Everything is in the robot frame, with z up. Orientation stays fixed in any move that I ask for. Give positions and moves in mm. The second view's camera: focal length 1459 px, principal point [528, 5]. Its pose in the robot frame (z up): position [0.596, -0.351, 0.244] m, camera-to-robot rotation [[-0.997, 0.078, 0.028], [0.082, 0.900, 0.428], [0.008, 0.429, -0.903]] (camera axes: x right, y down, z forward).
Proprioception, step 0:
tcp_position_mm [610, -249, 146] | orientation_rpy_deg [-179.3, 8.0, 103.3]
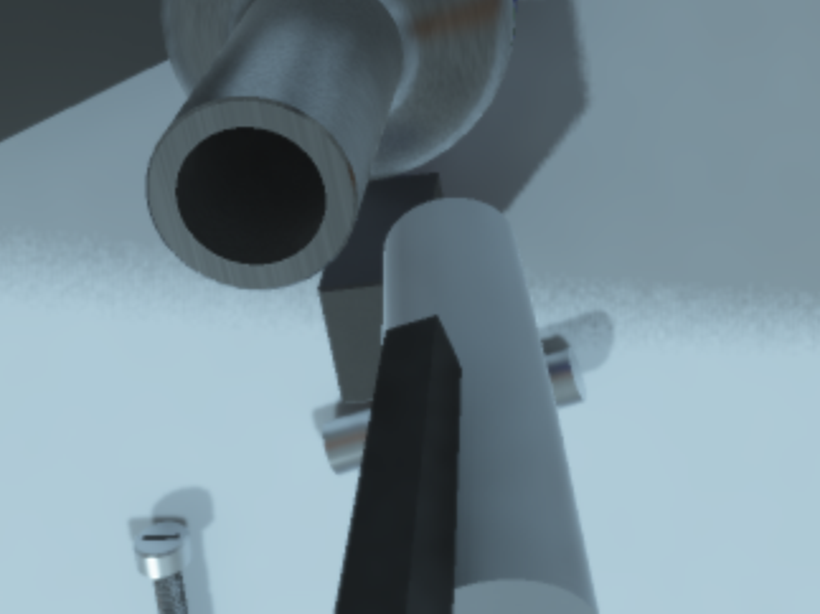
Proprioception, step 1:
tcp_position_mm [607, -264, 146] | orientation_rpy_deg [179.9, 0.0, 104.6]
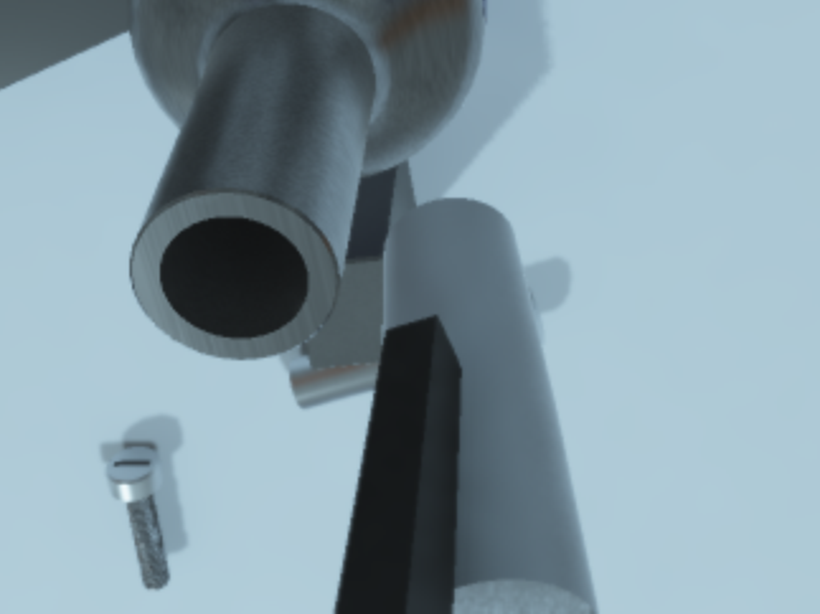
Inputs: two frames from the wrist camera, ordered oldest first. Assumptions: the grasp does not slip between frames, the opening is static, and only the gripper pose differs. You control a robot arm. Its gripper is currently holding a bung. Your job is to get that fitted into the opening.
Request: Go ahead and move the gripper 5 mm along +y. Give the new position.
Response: [607, -259, 146]

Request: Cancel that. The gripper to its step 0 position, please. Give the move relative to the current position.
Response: [3, 15, 0]
